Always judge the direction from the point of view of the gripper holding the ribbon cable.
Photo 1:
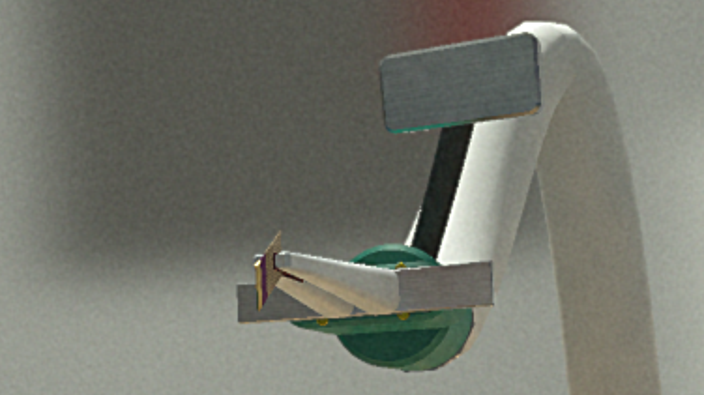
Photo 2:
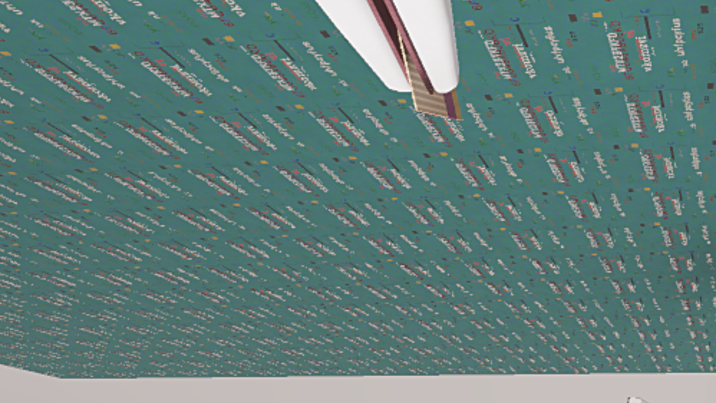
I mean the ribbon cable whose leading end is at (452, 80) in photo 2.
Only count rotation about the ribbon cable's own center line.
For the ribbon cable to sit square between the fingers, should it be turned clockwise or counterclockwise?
Clockwise
